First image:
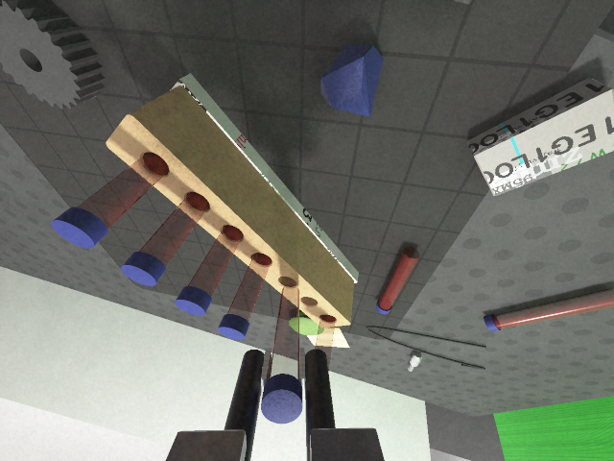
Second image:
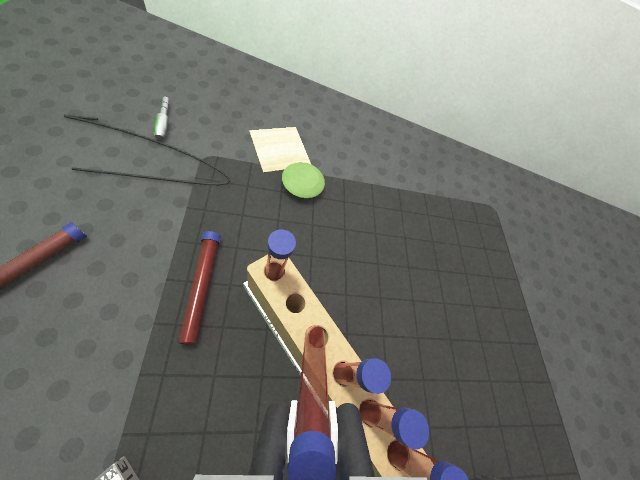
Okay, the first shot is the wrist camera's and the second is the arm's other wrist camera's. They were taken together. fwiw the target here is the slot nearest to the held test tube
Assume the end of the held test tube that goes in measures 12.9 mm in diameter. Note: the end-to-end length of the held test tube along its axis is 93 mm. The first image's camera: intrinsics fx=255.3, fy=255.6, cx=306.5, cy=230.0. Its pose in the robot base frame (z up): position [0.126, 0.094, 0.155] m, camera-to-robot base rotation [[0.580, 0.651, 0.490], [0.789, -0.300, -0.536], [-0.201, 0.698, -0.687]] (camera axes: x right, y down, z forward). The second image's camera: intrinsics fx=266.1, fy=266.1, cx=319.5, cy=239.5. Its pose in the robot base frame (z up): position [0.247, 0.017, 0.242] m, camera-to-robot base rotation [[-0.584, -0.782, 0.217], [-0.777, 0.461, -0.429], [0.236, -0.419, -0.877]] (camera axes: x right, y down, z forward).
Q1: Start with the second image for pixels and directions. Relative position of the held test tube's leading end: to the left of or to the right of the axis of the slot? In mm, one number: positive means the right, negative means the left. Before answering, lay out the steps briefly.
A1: Tip at (314, 334), slot at (318, 337)
Gap along the axis ≈ 6.0 mm
Pushed straight in, it lands at (312, 335)
Its miss has a component of 6.1 px to the left
Scale that way ≈ 1.43 px/mm
Offset = 6.1 / 1.43 = 4.3 mm
So: -4.3
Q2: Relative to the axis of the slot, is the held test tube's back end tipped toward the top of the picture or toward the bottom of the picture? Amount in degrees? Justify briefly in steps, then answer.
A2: Tip at (314, 334)
50 mm back along its center line: (313, 383)
If it were straight, that would be at (336, 323)
The difference has a component of 60.0 px toward the bottom of the picture
At about 2.23 px/mm, that's 60.0 / 2.23 = 26.9 mm
Its back end leans asin(26.9 / 50) = 33° that way, so its tip points toward the top of the picture
So: 33° down
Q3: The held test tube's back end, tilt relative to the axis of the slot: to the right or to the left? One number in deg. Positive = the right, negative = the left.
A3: -11
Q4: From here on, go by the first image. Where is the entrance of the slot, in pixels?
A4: (287, 282)
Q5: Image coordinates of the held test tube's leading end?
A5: (290, 291)
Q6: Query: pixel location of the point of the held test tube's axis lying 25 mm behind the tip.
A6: (289, 309)
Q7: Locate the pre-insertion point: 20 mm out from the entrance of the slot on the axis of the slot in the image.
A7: (279, 307)
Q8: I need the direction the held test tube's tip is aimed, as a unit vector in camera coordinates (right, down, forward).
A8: [-0.03, -0.23, 0.97]
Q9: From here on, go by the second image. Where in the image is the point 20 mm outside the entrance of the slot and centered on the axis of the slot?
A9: (326, 333)
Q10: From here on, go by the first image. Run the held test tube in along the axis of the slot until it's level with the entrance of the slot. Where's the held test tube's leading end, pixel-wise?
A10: (292, 284)
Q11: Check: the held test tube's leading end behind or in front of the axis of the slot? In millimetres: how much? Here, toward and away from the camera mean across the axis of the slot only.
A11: 0.4 mm behind
